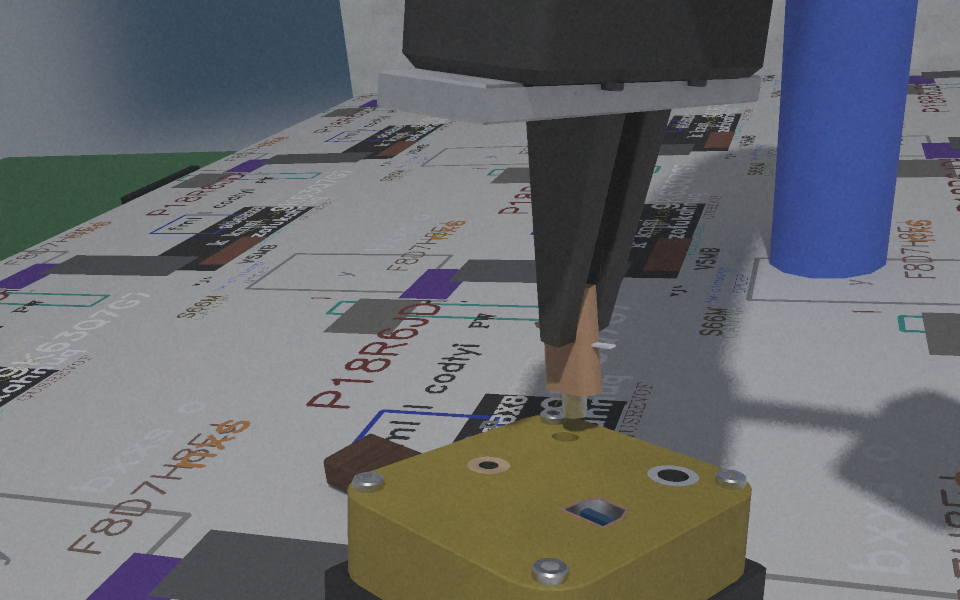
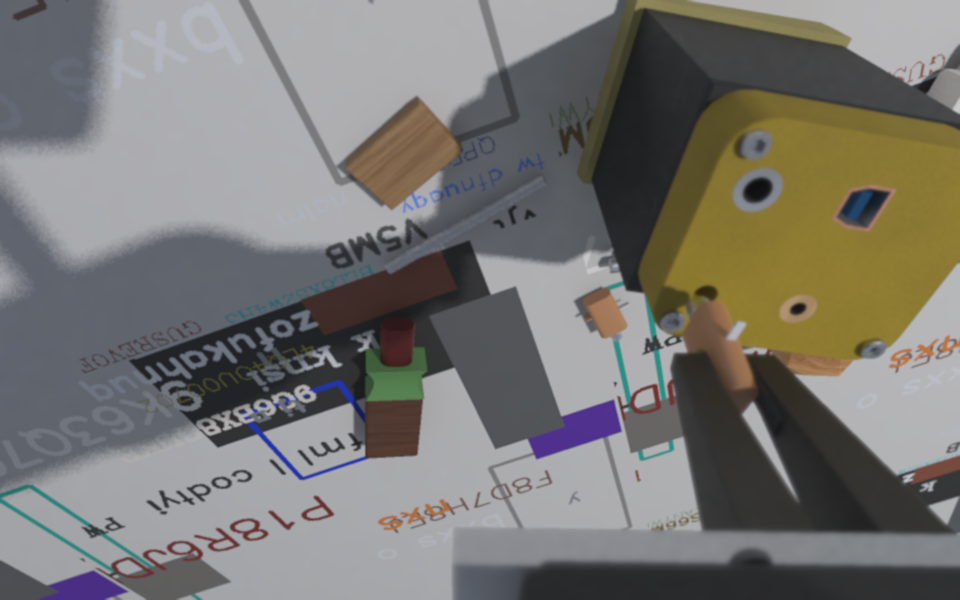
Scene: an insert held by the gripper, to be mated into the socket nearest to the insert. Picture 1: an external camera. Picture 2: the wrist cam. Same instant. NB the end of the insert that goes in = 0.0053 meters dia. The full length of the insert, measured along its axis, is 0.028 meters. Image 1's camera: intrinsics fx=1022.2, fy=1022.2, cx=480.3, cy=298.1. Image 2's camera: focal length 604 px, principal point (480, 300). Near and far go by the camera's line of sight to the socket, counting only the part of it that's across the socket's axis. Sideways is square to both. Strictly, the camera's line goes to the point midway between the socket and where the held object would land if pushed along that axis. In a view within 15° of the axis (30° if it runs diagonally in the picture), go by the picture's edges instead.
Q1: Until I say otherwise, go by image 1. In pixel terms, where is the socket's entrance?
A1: (565, 436)

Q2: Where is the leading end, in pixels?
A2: (575, 415)

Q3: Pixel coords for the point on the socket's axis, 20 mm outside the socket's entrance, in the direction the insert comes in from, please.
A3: (569, 345)

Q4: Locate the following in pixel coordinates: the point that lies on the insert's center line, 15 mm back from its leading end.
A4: (571, 346)

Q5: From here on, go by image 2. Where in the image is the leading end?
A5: (697, 304)

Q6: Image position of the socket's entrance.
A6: (705, 295)

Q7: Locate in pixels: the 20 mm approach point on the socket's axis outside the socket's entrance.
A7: (733, 353)

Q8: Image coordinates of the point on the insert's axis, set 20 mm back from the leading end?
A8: (721, 373)

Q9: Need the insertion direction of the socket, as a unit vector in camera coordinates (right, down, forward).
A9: [0.01, -0.61, 0.79]

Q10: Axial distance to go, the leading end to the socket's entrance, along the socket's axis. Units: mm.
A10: 3.9 mm

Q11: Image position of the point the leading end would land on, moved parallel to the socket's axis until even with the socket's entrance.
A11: (692, 293)

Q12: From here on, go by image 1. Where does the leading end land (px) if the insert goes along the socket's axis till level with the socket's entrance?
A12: (574, 432)

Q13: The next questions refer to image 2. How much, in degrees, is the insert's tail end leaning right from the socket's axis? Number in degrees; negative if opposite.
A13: -3.7

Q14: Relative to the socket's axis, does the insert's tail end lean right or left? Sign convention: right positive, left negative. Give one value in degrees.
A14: -3.7

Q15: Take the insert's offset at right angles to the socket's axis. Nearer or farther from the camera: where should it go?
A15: farther

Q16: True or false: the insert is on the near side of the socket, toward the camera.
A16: True

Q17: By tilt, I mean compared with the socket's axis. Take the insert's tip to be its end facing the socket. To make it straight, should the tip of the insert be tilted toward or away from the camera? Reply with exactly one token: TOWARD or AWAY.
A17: AWAY

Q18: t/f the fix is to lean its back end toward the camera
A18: true
